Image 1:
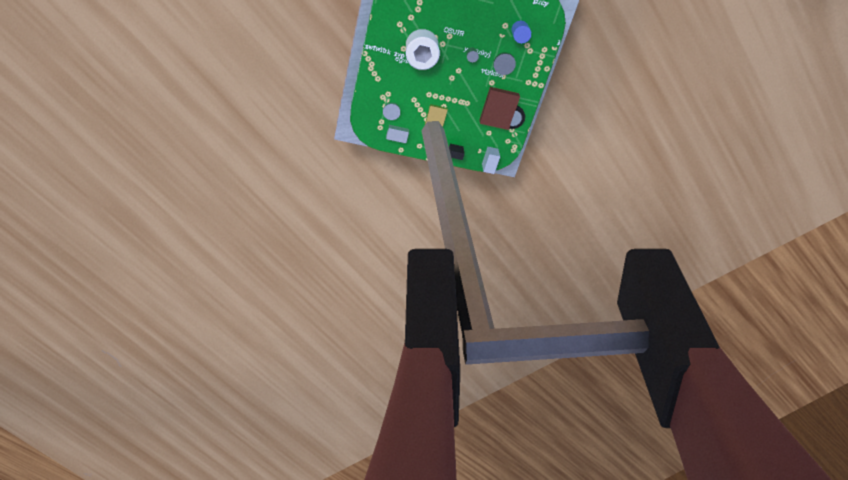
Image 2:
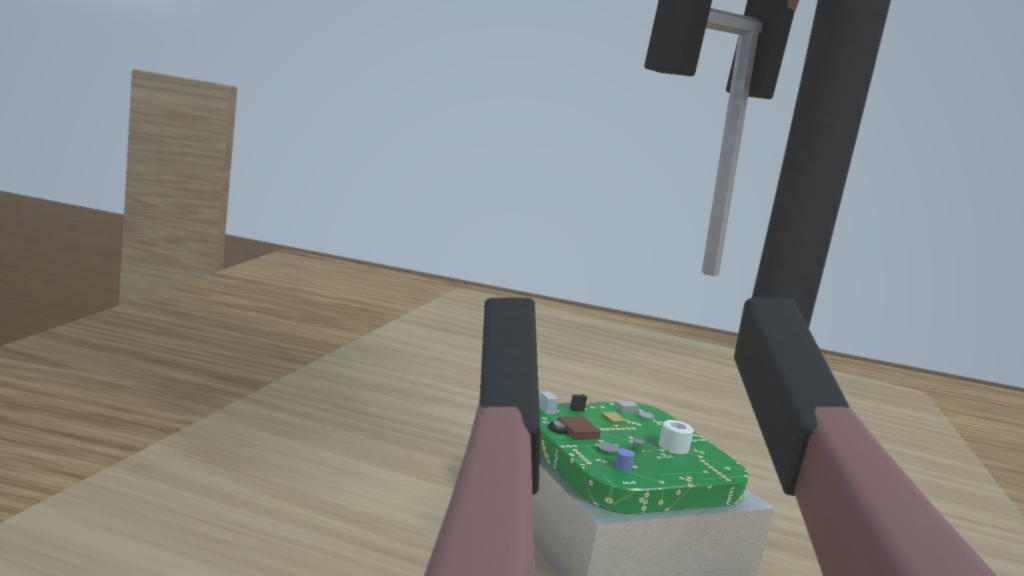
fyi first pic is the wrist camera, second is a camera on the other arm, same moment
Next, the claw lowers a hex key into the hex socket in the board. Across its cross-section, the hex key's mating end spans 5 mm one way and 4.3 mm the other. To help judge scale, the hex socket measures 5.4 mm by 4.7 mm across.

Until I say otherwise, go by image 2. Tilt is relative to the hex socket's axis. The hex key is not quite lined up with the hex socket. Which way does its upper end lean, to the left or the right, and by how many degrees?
To the left, 3°
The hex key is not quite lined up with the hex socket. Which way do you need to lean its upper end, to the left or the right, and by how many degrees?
To the right, 3°
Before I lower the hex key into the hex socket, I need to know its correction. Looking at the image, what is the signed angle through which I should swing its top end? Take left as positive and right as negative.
-3°
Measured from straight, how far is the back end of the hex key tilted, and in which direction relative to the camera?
2°, toward the camera
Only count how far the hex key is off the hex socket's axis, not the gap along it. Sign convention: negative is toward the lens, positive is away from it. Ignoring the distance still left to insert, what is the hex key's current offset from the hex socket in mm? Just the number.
-0.7
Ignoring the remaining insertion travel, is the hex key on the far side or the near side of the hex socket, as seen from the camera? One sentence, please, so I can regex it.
It is on the near side.
